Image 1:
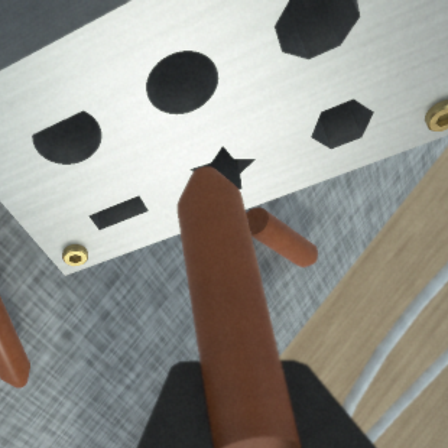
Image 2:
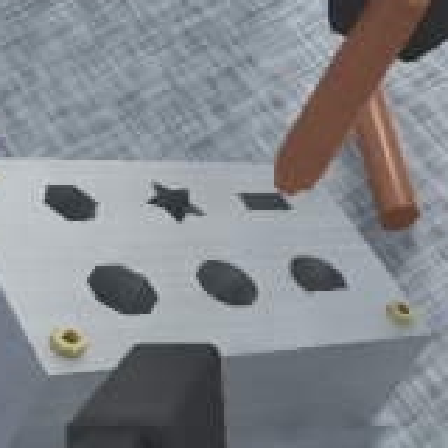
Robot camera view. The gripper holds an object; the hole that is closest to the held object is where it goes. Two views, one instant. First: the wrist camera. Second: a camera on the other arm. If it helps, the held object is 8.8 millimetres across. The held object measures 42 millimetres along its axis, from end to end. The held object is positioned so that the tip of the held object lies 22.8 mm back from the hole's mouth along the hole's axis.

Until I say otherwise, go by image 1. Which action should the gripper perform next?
It's lined up and straight, so slide it straight in.
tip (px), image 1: [204, 177]
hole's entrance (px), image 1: [182, 84]
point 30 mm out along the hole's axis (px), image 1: [207, 219]
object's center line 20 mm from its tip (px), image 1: [225, 289]
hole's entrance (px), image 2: [227, 283]
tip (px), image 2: [285, 187]
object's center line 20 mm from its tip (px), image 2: [340, 96]
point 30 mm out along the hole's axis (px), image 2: [306, 153]
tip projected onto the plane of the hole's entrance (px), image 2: [225, 285]
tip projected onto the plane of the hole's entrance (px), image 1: [185, 79]

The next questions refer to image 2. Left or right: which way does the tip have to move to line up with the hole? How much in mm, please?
0 mm

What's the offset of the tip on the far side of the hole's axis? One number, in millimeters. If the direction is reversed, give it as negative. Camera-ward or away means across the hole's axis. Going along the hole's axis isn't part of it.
-1

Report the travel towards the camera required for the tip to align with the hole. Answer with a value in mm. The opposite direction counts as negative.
-1
